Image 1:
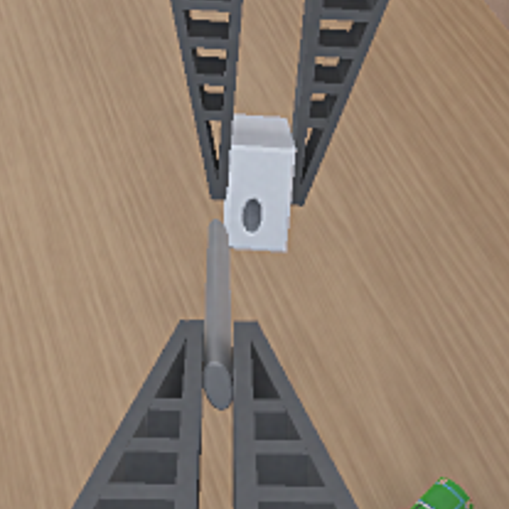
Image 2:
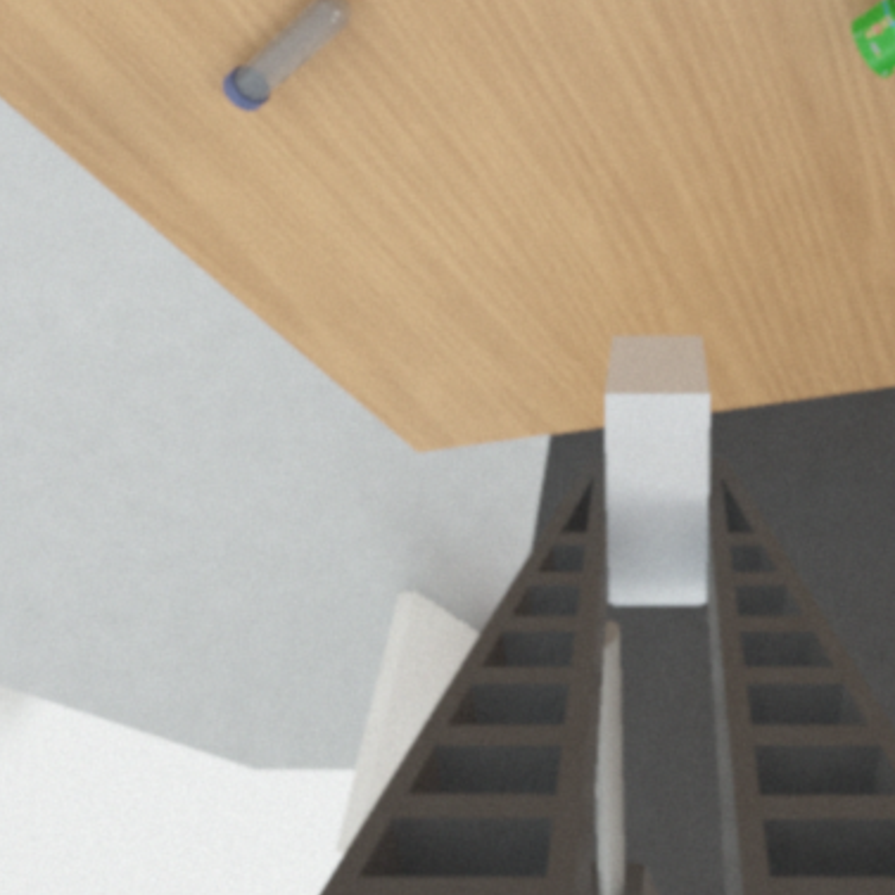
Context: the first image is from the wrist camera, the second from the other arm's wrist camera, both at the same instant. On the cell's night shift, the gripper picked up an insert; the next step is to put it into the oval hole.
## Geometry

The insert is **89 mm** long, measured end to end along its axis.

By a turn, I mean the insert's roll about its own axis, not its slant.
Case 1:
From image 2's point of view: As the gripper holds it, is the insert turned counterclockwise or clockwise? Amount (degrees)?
clockwise, 12°
